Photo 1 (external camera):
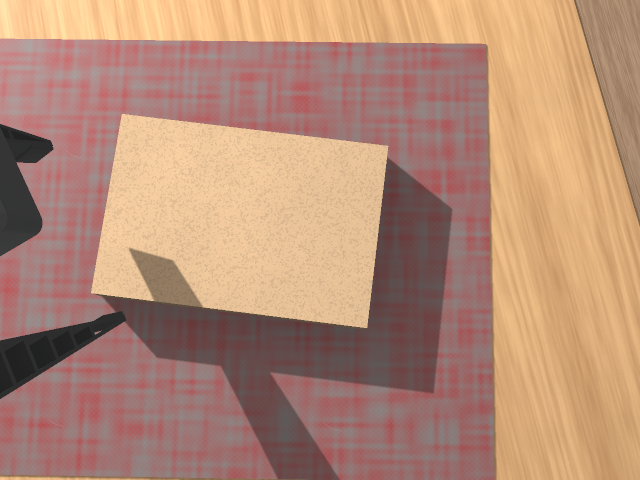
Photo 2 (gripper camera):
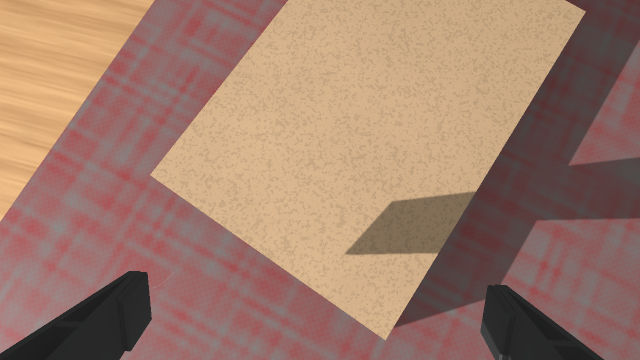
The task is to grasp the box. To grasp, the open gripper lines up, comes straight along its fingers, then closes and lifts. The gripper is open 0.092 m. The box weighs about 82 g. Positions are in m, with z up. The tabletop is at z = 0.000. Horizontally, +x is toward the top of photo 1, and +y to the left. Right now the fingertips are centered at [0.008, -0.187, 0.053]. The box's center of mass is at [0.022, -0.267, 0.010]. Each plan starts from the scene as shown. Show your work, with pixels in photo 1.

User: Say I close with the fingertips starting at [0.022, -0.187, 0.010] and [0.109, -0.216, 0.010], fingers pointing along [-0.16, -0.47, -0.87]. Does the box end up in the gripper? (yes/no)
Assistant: Open fingertips: [102, 223] and [158, 76]
Their height above the table: 0.010 m
Way in: a finger hits the box at [104, 223].
Answer: no

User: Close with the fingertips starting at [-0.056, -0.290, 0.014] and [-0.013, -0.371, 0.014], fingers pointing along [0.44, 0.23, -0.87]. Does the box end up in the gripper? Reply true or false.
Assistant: Open fingertips: [281, 360] and [428, 282]
Their height above the table: 0.014 m
Way in: clear.
The fingers overlap it by 0.009 m from their tips.
They meet a corner or a slope.
That's too steep for friction to hold.
Answer: false

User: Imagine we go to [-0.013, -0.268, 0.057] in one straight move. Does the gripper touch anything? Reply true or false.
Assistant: Path of the gripper's tip: [78, 235] to [234, 274]
Height above the table: 0.053 m to 0.057 m
Nothing is in the way.
Answer: false

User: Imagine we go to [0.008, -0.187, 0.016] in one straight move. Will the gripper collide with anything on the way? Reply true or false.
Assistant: Path of the gripper's tip: [78, 235] to [99, 245]
Height above the table: 0.053 m to 0.016 m
Nothing is in the way.
Answer: false
